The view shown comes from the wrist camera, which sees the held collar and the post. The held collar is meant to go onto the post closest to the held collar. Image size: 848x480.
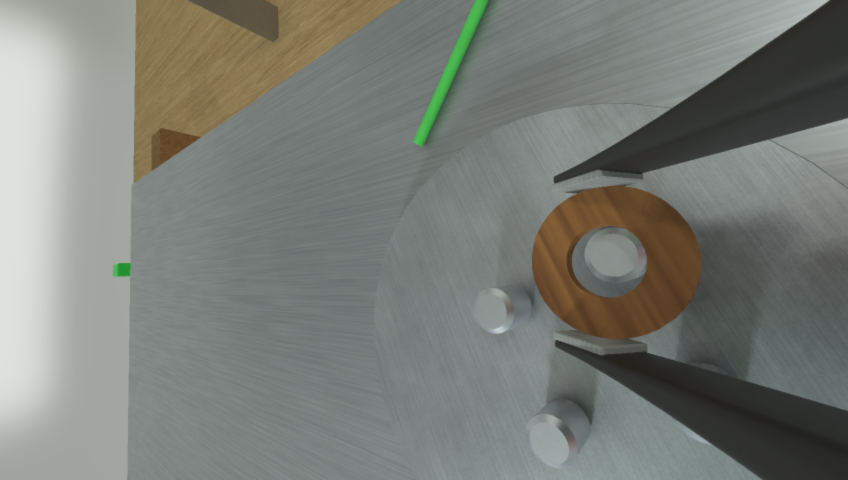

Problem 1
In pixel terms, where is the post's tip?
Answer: (612,255)
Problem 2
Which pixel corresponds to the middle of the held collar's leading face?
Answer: (608,261)
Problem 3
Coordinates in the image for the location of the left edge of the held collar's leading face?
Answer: (537,260)
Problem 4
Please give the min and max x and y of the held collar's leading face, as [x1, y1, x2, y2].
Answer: [538, 188, 700, 336]
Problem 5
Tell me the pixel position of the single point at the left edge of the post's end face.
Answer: (589,255)
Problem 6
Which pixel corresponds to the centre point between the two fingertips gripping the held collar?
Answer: (571,260)
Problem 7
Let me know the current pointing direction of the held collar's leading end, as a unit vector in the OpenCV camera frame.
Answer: [0.66, 0.08, 0.74]
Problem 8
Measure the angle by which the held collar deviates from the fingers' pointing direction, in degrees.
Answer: 57°
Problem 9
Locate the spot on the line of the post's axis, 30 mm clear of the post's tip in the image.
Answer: (586,255)
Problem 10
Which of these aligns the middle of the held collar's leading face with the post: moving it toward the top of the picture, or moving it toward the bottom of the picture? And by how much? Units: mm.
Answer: up, 2 mm
